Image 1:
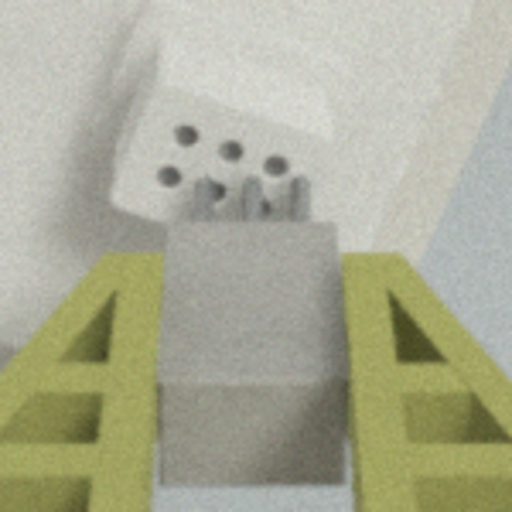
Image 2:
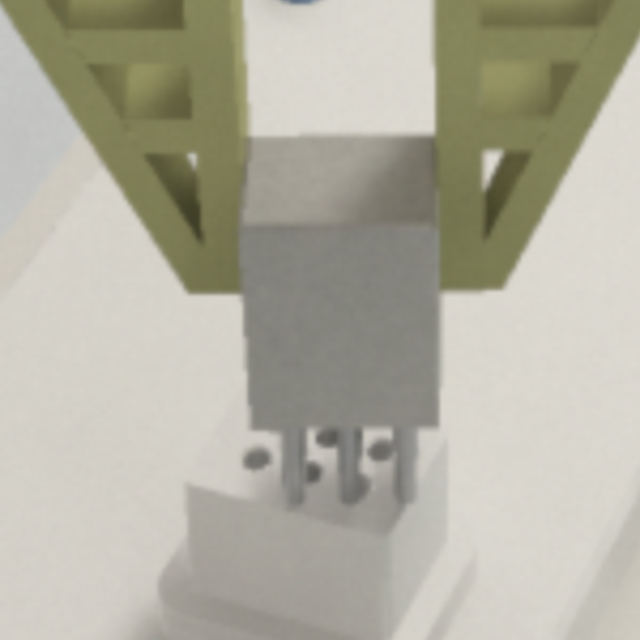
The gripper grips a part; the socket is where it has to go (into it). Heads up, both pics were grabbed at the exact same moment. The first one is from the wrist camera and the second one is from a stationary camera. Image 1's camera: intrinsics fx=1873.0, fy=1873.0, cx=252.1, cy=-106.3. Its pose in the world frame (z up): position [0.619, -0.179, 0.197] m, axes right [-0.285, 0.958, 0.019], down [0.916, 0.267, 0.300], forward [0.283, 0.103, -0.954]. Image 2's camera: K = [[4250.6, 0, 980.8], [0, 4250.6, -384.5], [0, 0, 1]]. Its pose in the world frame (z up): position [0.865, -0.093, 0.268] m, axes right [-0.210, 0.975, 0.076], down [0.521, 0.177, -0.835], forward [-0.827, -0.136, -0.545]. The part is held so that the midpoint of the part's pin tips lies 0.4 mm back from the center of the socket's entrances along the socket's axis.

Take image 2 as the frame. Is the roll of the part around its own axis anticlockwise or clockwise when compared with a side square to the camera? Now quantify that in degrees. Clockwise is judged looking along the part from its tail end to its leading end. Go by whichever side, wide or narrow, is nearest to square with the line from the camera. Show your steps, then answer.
Across its leading end, its midline runs from [288, 476] to [414, 474]
Square to the camera, that would run from [288, 480] to [414, 470]
So it's rolled about 4° clockwise
So: Clockwise, 4 degrees
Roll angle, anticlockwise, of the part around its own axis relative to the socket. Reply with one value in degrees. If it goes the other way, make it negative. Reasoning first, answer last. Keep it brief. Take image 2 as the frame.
Across its leading end, its midline runs from [288, 476] to [414, 474]
Matched to the socket, that would run from [293, 459] to [409, 491]
So it's rolled about 21° anticlockwise
So: +21
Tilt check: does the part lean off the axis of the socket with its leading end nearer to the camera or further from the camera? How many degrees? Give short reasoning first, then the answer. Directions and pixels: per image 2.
If it were straight, the part would be seen about 45° from end-on
It's seen about 41° from end-on
Its tail end leans 45 - 41 = 4° nearer to the camera, so its leading end points further from the camera
So: Further, 4 degrees
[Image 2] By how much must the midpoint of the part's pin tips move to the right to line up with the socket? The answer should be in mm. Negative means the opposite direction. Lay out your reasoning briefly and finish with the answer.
Leading end at [351, 475], socket at [318, 453]
Gap along the axis ≈ 0.4 mm
Pushed straight in, it lands at [351, 480]
Its miss has a component of 33.4 px to the right
Scale that way ≈ 15.89 px/mm
Offset = 33.4 / 15.89 = 2.1 mm
So: -2.1
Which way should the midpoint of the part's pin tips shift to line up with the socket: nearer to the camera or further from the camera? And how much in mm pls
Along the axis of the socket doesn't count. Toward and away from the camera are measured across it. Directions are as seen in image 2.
Further, 2.4 mm
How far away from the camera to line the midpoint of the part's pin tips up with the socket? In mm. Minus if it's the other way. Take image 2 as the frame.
+2.4
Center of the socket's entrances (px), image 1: [222, 173]
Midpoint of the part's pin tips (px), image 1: [252, 204]
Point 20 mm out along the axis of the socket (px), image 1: [223, 313]
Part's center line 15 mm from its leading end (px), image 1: [252, 323]
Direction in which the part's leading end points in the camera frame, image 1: [0.00, -0.37, 0.93]
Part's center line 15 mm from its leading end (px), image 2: [344, 312]
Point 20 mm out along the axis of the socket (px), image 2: [315, 216]
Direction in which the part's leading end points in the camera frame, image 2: [-0.06, 0.79, 0.61]
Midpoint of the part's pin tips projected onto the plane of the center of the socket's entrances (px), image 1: [252, 201]
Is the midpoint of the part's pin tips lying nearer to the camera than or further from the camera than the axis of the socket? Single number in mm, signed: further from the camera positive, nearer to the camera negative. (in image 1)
+2.4
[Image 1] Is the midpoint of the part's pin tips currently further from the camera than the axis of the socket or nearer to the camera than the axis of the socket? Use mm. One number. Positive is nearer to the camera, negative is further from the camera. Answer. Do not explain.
-2.4
